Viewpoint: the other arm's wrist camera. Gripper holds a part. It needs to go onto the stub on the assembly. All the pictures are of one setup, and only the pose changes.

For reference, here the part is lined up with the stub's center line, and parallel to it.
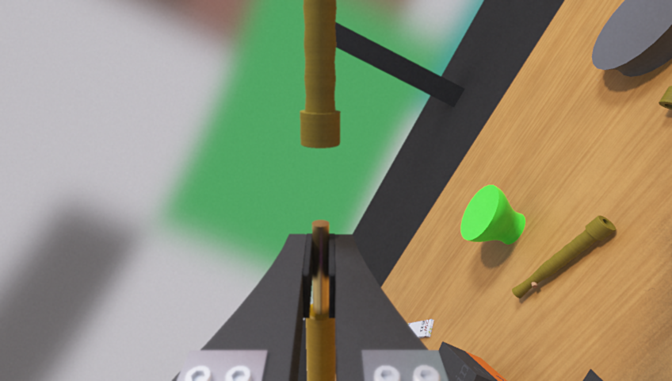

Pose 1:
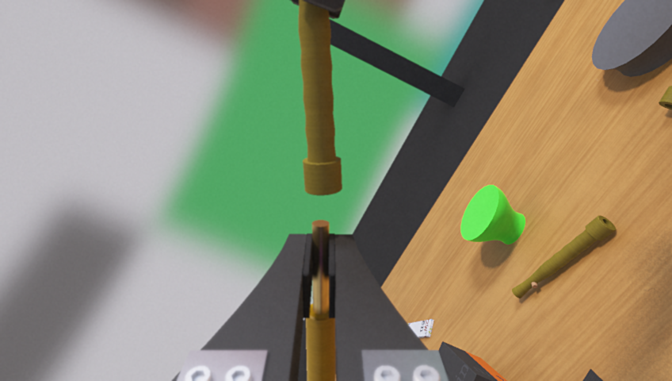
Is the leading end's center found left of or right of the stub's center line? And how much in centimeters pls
0.10 cm right

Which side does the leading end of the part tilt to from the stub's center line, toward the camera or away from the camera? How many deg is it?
0 degrees

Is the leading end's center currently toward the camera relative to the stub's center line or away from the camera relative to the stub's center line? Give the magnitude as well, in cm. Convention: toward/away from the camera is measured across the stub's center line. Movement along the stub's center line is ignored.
0.16 cm away

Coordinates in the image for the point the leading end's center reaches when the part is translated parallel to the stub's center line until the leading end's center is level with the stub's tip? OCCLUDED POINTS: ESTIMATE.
(323, 221)

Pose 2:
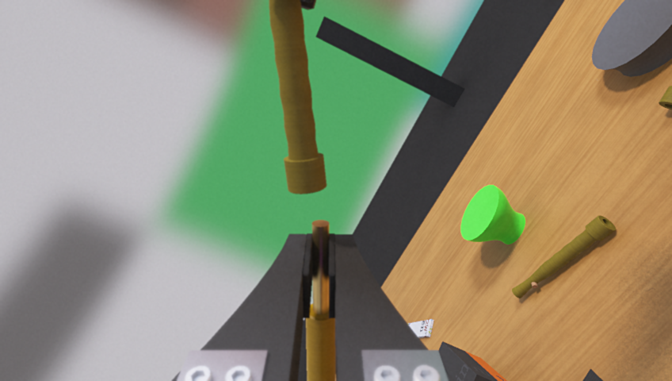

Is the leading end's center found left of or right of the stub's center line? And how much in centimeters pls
0.43 cm left

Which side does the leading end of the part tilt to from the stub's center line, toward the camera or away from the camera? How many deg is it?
1 degree toward

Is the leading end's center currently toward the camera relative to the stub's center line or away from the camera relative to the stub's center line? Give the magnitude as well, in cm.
0.29 cm toward

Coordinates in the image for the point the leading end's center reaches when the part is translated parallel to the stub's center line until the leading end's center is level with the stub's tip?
(308, 226)

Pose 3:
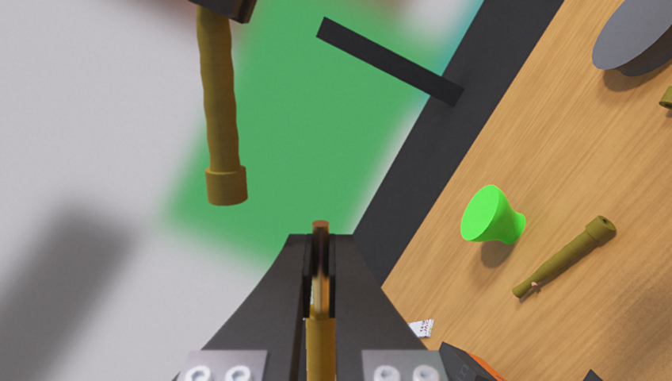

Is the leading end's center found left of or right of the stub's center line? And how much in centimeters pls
3.08 cm left

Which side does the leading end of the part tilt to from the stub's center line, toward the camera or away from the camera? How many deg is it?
1 degree toward

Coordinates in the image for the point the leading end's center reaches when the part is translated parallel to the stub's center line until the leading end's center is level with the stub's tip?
(230, 226)

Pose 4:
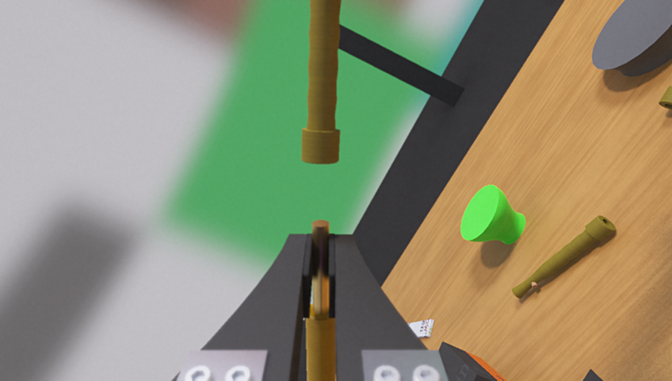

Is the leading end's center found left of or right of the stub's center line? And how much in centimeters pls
0.01 cm left

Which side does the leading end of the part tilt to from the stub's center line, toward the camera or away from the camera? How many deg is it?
3 degrees toward

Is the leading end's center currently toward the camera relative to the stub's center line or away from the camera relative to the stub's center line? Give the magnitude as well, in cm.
0.44 cm away

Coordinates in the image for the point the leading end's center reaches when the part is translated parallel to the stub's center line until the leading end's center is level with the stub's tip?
(320, 218)

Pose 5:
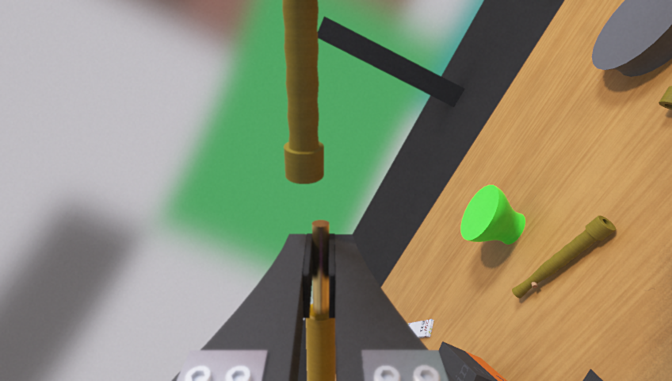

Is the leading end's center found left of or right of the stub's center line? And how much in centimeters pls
0.53 cm left

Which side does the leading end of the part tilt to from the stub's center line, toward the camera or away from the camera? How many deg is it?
10 degrees away

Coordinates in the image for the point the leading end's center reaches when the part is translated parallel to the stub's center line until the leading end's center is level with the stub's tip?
(305, 223)

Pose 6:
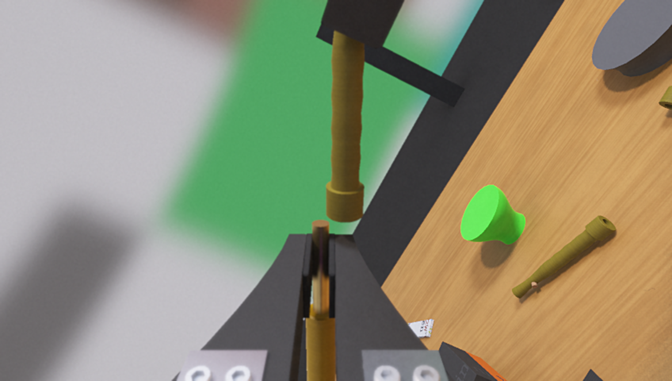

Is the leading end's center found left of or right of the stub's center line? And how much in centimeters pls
0.83 cm right

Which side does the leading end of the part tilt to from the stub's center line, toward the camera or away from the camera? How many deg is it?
6 degrees away

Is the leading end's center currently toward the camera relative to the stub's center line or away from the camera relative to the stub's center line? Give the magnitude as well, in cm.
0.00 cm

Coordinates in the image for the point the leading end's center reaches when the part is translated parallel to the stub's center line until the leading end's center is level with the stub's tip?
(344, 223)

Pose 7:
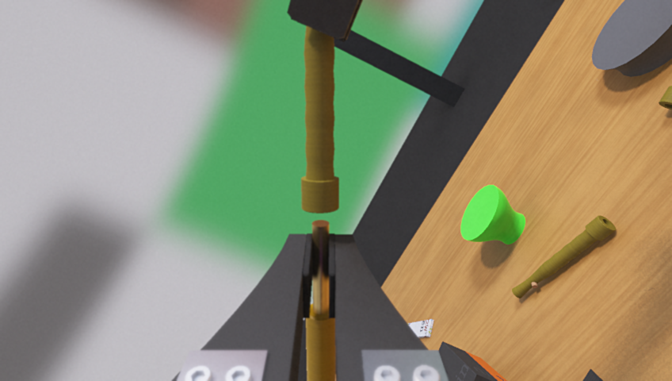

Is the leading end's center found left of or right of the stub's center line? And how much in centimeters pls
0.01 cm left

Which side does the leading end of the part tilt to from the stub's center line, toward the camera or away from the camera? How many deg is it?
6 degrees toward

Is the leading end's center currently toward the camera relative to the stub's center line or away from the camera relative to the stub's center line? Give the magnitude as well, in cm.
0.00 cm

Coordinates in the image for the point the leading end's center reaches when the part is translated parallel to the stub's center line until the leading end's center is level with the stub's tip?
(320, 223)
